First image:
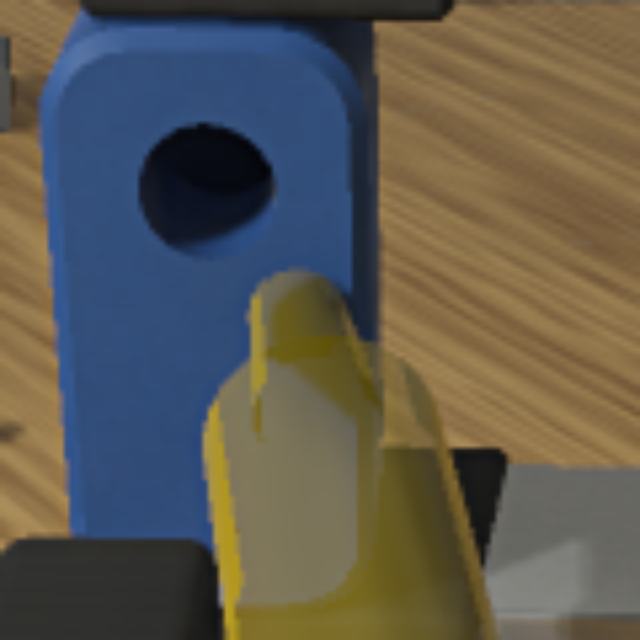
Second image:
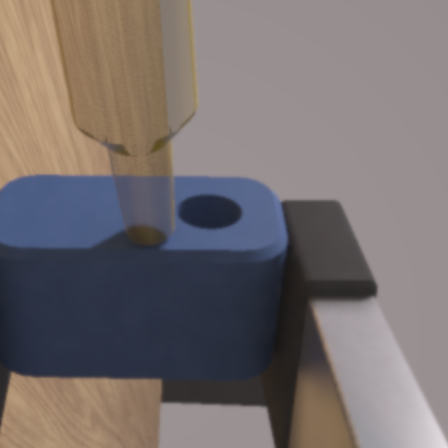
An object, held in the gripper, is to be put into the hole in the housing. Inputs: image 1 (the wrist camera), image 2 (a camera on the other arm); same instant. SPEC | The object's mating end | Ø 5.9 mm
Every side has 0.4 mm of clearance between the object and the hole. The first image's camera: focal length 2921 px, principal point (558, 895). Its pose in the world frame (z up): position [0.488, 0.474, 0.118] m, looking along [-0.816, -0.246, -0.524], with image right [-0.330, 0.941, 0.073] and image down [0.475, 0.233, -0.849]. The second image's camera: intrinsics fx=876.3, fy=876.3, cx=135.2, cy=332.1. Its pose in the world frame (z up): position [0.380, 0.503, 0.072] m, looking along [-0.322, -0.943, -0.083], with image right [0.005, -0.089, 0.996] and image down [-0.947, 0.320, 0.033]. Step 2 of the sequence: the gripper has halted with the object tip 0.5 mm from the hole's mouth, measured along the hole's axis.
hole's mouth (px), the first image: (207, 192)
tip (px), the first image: (297, 314)
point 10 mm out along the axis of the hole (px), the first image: (190, 258)
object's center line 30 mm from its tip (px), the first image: (360, 631)
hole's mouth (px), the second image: (209, 211)
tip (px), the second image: (150, 228)
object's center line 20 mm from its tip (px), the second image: (125, 38)
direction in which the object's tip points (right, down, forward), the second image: [0.11, 0.68, 0.73]
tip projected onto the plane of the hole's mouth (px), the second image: (150, 233)
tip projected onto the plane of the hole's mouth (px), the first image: (298, 311)

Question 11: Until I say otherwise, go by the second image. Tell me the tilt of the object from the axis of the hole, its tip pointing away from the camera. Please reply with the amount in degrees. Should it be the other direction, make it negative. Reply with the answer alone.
8

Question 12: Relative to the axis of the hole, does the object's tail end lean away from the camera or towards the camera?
towards

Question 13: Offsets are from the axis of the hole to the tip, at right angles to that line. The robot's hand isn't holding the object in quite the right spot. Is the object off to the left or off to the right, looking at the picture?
It's off to the left.

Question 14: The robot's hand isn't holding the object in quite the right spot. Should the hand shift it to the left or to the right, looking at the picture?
It should shift it to the right.

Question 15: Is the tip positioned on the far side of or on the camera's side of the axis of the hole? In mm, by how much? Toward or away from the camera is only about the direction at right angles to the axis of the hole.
camera's side, 4.3 mm

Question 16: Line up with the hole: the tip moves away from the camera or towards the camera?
away

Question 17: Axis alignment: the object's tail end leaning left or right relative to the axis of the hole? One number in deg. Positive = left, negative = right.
6

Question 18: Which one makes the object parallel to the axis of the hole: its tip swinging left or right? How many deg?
left, 6°
